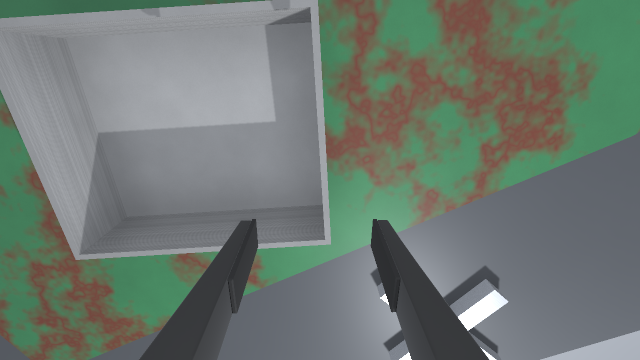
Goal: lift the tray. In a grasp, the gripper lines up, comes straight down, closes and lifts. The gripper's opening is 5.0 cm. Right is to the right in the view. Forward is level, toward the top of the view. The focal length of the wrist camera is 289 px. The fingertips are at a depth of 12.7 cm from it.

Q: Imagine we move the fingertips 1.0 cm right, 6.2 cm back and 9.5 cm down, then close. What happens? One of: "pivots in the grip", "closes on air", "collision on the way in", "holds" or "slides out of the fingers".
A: closes on air

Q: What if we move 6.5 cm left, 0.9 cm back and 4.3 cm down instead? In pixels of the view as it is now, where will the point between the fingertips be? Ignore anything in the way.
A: (203, 207)

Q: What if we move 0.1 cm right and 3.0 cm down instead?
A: (316, 203)
